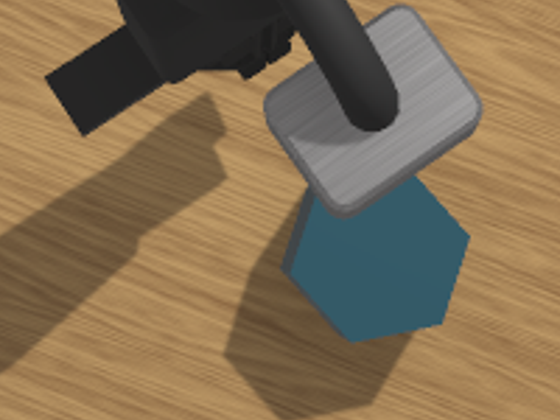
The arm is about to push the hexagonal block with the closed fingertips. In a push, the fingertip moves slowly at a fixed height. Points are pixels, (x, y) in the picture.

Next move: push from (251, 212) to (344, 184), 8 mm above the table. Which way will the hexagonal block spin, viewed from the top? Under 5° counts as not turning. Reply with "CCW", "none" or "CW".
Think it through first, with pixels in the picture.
In the picture, it goes mostly right.
The center of mass is at (372, 253). Projected to the push's height, it's at (368, 252).
The push's line passes above the center of mass.
Pushing right, above the center of mass, turns it clockwise.
Answer: CW
